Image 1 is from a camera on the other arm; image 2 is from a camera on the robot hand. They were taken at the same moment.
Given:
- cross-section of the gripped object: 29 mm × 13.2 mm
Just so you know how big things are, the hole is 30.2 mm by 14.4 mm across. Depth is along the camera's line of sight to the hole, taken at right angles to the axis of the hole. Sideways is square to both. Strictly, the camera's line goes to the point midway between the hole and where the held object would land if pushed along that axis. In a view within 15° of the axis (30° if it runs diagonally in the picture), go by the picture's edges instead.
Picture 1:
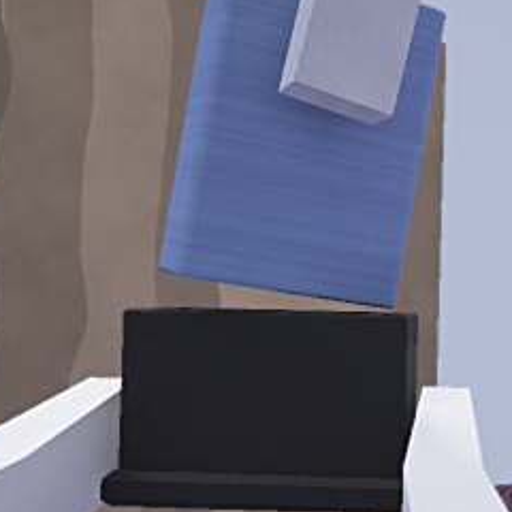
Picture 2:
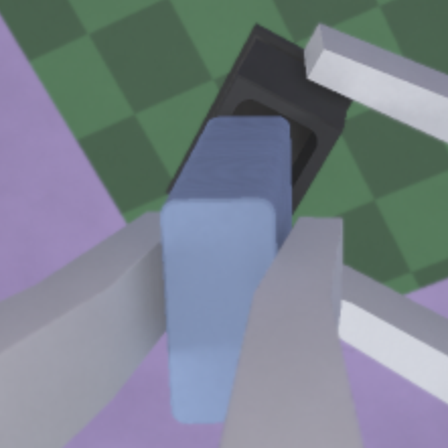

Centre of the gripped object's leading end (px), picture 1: (278, 289)
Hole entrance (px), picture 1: (281, 310)
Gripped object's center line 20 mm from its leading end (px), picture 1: (304, 138)
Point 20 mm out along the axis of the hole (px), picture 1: (285, 159)
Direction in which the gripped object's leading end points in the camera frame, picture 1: [-0.17, 0.98, 0.00]
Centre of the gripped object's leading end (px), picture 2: (250, 202)
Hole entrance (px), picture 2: (241, 189)
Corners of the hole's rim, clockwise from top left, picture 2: (243, 93), (323, 135), (240, 277), (163, 239)
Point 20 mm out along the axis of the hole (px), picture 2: (217, 250)
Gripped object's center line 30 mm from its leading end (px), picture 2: (230, 281)
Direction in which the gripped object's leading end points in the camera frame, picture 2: [-0.08, -0.22, 0.97]
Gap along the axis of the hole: 2.7 mm
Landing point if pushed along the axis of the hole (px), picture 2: (253, 195)
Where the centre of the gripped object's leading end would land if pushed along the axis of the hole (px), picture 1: (277, 310)
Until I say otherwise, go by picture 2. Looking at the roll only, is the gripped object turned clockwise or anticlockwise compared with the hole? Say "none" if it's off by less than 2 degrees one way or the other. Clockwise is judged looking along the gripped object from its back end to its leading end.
Anticlockwise
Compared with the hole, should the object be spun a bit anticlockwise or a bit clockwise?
clockwise
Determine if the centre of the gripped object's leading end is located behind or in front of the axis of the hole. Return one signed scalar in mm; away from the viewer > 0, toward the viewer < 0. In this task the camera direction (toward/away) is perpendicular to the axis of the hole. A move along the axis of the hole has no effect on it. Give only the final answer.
0.3
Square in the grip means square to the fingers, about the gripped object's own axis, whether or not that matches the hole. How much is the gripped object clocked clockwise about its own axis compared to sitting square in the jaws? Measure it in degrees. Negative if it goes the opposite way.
-1
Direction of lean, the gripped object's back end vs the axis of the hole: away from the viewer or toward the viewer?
Toward
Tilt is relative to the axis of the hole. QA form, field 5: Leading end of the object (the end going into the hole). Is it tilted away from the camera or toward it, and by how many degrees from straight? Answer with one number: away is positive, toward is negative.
8°
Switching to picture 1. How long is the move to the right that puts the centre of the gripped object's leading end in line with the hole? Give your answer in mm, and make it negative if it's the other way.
0.5
